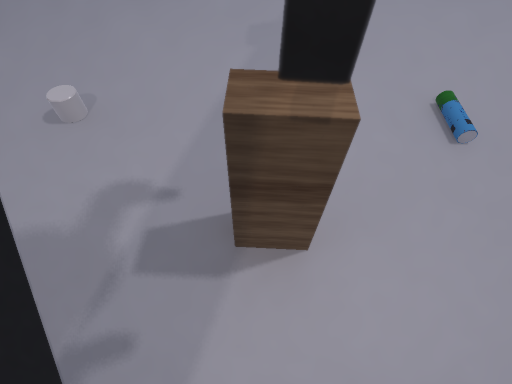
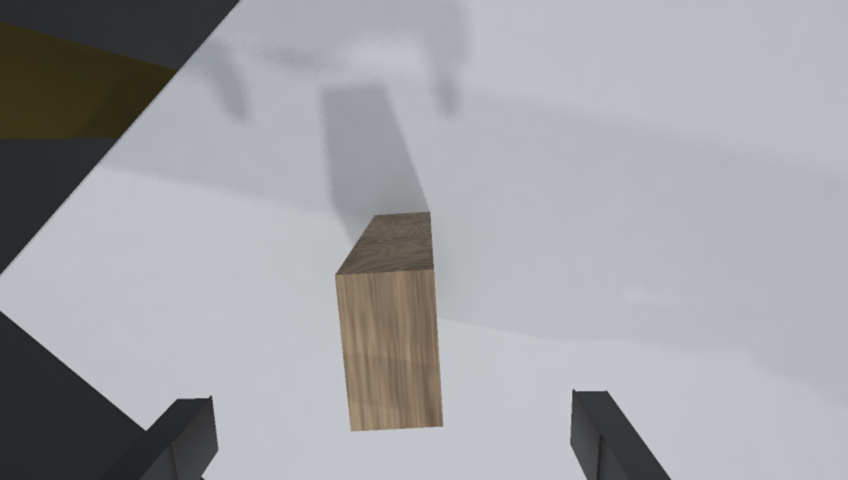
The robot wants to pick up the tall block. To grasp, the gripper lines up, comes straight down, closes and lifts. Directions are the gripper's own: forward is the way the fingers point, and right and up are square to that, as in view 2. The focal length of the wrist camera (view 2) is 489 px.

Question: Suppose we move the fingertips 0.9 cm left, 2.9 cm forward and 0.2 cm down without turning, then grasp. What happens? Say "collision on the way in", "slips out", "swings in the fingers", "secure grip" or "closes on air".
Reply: closes on air

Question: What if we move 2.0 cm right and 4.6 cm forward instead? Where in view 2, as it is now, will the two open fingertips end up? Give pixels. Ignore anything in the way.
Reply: [326, 347] and [589, 342]

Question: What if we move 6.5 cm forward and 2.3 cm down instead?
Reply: [290, 381] and [521, 377]

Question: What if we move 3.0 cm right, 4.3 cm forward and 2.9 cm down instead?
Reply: [357, 427] and [615, 422]
